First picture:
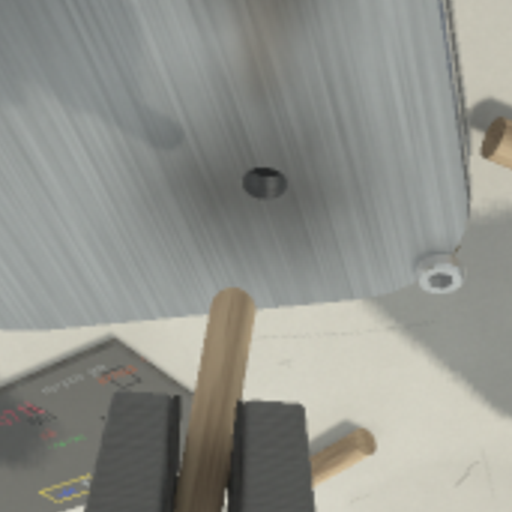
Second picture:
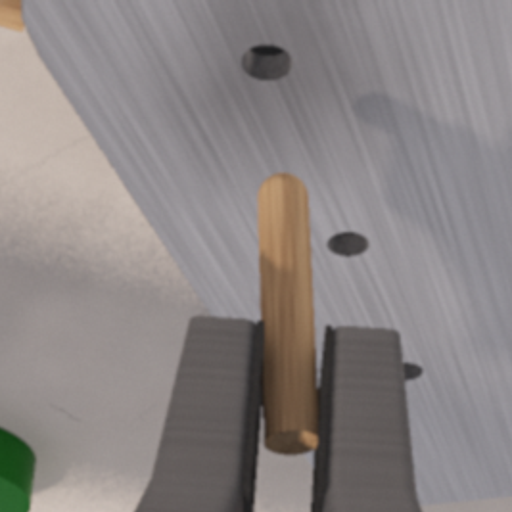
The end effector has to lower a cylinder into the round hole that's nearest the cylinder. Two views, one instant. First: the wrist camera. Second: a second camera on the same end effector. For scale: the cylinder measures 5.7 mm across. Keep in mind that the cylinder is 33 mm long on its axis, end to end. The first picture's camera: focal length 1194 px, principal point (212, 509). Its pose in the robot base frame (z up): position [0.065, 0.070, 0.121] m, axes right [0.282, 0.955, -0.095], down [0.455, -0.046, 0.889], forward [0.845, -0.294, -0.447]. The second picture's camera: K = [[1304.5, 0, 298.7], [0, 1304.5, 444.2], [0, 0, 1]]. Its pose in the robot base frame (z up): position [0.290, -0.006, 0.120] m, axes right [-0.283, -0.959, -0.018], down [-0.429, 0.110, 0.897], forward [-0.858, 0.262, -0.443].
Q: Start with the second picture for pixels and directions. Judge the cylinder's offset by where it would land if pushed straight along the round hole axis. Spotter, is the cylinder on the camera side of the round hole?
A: Yes

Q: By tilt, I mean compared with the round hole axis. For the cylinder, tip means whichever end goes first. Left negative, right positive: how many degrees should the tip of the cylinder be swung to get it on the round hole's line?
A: 3°

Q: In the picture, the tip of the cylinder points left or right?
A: left

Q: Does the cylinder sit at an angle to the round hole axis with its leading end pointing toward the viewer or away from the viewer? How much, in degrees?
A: 0°
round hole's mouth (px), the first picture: (264, 183)
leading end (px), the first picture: (235, 292)
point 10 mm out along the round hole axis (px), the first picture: (258, 244)
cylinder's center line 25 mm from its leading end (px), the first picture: (205, 465)
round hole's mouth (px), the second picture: (266, 63)
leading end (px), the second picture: (282, 178)
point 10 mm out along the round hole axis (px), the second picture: (264, 130)
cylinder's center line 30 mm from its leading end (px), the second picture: (291, 419)
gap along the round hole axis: 1.7 cm
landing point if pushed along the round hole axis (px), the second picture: (285, 59)
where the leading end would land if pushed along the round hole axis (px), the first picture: (247, 186)

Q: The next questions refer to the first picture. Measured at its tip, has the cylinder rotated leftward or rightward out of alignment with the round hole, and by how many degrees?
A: Rightward, 3°

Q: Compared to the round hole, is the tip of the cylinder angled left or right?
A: Right.
